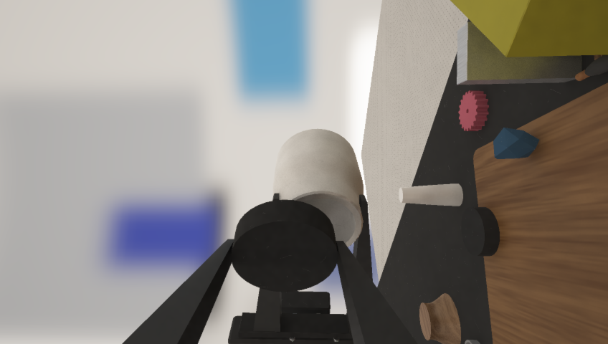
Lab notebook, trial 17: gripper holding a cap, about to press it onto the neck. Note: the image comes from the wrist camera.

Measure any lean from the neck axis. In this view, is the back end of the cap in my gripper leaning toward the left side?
No
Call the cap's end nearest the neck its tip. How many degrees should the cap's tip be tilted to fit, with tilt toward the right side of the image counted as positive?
2°
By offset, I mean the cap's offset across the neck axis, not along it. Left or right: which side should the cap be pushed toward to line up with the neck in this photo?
right
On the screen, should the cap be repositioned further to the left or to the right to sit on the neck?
It should be repositioned further to the right.
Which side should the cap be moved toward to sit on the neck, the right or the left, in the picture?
right
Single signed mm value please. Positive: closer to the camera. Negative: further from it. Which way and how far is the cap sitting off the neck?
3.1
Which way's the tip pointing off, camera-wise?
Toward the camera.
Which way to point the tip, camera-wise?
Away from the camera.
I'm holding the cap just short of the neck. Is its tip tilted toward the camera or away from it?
Toward the camera.
